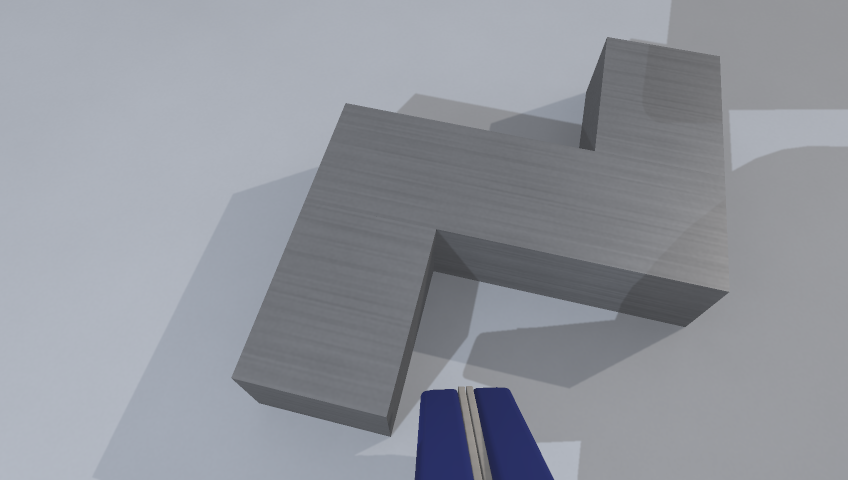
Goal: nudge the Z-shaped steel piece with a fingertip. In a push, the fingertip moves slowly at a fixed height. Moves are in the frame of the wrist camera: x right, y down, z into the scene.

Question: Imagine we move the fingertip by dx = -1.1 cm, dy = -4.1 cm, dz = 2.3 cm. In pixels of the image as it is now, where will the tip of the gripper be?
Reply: (406, 189)

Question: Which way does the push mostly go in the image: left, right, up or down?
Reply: up

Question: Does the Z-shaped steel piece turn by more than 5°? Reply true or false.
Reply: true

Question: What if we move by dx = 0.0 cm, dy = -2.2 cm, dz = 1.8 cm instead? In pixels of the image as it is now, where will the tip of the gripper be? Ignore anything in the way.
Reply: (456, 276)

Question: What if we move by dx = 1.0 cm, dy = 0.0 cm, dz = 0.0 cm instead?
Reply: (519, 400)
